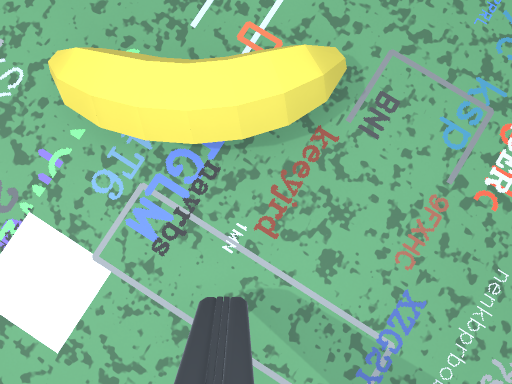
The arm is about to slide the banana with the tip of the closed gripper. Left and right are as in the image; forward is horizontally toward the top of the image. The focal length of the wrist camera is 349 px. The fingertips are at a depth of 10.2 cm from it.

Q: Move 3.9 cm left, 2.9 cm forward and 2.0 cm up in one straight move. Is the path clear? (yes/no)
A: yes
